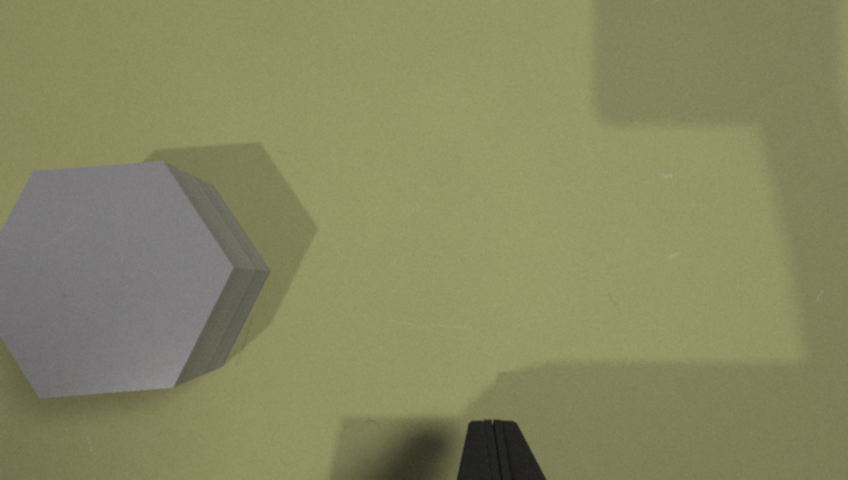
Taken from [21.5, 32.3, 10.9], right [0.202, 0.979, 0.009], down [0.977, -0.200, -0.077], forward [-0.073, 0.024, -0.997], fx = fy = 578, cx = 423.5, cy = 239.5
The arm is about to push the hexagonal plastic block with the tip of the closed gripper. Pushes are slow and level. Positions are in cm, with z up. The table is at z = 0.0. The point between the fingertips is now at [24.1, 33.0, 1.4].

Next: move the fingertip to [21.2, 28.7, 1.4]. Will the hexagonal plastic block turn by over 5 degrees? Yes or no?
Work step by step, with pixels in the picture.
The push goes from [491, 429] to [195, 307].
In the picture, it goes mostly left.
The center of mass is at [137, 278]. Projected to the push's height, it's at [129, 278].
The push's line passes through the center of mass.
Pushing left, through the center of mass, slides it with almost no turn.
Answer: No

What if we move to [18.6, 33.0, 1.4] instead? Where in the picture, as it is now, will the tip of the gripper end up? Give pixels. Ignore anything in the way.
[422, 102]
